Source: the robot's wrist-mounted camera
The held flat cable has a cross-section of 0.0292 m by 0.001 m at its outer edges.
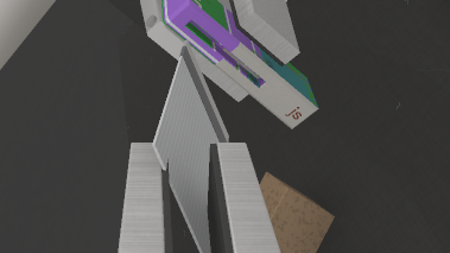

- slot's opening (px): (226, 54)
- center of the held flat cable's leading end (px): (206, 88)
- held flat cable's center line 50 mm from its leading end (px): (183, 208)
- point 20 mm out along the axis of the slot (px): (236, 99)
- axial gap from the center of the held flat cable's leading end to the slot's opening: 14 mm
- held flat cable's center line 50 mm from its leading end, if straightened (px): (231, 248)
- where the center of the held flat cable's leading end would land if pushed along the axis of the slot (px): (202, 58)
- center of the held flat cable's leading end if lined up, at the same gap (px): (232, 84)
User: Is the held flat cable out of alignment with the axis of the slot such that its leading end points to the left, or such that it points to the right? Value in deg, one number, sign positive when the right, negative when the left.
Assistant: 8.9
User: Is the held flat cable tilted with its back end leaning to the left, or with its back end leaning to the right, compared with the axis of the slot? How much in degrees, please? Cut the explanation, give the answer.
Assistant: left, 8.9°
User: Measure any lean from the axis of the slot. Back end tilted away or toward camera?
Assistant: toward
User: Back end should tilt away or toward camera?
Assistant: away
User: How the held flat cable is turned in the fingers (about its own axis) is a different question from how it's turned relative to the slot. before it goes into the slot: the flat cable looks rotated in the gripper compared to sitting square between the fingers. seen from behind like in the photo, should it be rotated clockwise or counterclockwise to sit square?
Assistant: clockwise
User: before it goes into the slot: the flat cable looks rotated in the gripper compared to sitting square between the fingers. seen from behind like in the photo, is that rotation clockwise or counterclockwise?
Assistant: counterclockwise
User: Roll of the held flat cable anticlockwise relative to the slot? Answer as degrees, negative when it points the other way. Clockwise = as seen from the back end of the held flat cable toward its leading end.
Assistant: -22.3
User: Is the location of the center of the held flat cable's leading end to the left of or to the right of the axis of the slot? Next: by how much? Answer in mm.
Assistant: left, 7 mm
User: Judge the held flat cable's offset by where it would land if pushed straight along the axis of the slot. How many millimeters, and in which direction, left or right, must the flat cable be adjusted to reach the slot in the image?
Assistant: 7 mm, right
